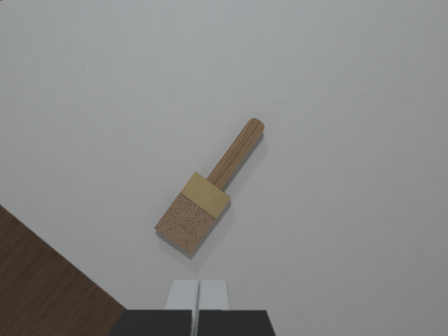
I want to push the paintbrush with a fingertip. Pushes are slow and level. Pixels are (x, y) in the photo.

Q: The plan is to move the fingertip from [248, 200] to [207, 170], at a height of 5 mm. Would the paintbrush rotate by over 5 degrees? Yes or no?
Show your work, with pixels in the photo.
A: In the photo, it goes mostly left.
The center of mass is at [208, 190].
The push's line passes above the center of mass.
Pushing left, above the center of mass, turns it counterclockwise.
Answer: Yes
